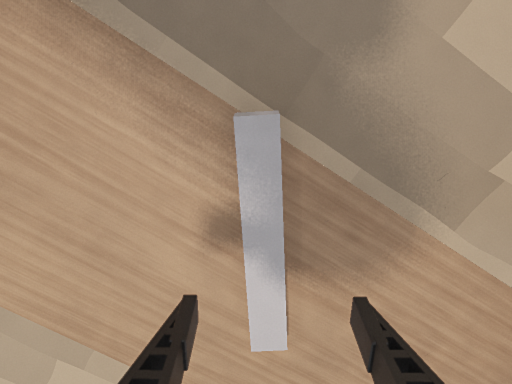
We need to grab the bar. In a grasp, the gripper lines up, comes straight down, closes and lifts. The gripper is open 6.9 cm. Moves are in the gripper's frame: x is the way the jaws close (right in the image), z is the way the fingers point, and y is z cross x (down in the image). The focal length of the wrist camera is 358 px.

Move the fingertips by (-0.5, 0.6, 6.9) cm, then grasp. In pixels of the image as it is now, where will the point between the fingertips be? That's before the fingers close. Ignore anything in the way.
(260, 246)

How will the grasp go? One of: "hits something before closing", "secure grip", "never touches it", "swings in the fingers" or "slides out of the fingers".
secure grip

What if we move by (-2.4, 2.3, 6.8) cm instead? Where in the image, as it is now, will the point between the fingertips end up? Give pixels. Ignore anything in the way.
(231, 269)

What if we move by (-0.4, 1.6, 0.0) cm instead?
(266, 337)

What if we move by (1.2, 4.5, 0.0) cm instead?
(296, 383)

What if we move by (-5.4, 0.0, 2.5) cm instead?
(166, 276)
